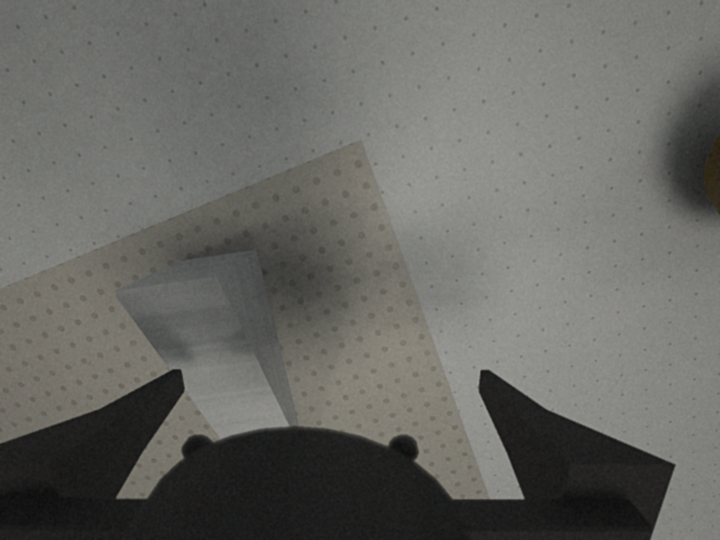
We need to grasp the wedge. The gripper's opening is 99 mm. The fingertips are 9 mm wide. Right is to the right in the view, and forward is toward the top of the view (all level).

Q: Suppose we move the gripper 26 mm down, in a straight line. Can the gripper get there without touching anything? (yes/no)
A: no
